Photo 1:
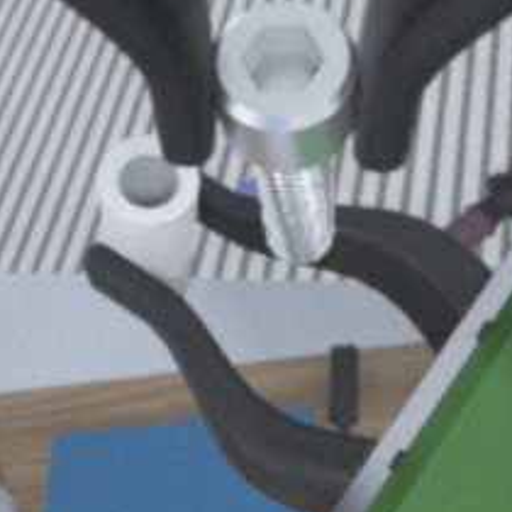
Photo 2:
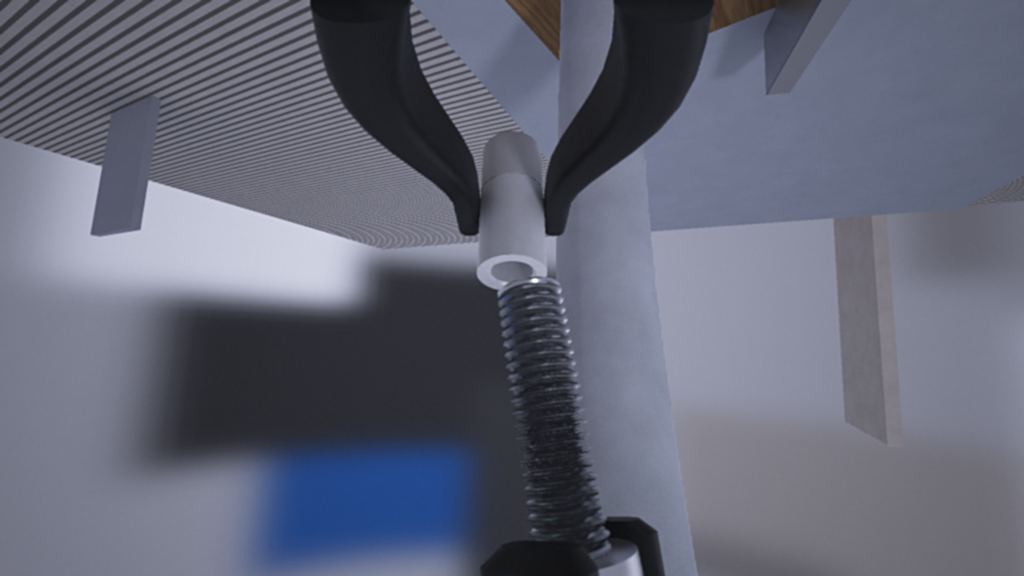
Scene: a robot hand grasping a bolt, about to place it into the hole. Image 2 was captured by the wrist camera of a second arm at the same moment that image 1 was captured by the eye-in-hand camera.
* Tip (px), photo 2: (528, 289)
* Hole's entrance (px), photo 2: (512, 274)
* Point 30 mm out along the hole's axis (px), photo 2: (512, 374)
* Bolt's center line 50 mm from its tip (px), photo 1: (284, 73)
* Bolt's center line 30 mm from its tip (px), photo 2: (557, 467)
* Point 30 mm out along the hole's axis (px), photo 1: (146, 94)
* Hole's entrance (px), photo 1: (148, 178)
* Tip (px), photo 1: (300, 234)
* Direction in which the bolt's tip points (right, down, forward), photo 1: [0.08, 0.29, 0.95]
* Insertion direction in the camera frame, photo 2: [0.00, -0.87, 0.49]
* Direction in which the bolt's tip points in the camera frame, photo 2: [-0.13, -0.92, 0.37]
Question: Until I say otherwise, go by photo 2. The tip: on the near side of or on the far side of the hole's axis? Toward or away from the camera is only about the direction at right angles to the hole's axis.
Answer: Near side
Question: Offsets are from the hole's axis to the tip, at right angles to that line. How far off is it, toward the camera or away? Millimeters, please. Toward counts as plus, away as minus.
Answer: +36 mm
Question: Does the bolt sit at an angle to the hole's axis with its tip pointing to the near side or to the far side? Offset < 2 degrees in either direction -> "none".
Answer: Near side
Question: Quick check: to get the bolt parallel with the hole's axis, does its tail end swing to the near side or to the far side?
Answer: Near side
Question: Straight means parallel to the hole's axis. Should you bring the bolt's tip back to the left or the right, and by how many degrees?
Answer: The right, 7.5°
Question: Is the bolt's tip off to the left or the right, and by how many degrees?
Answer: The left, 7.5°
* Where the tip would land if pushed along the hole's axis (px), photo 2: (526, 187)
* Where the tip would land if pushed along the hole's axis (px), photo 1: (283, 288)
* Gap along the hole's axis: 25 mm
